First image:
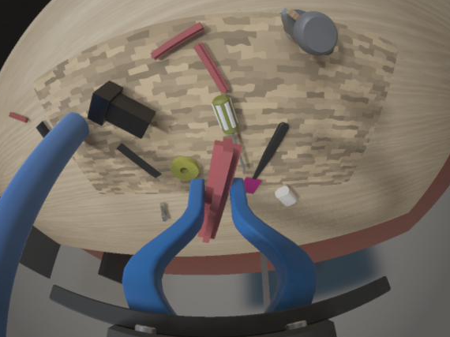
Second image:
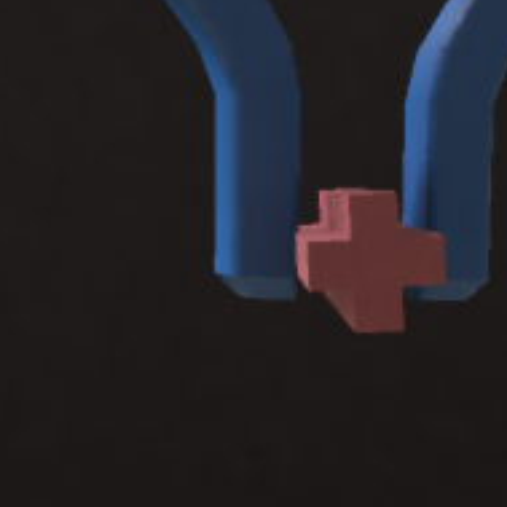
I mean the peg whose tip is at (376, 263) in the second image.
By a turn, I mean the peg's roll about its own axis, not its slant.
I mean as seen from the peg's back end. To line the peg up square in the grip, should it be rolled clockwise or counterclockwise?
counterclockwise
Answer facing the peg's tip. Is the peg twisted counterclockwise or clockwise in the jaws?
counterclockwise
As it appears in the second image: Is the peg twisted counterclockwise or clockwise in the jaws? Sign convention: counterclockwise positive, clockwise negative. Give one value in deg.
+4.1
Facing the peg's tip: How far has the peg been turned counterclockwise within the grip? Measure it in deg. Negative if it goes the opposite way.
+4.1
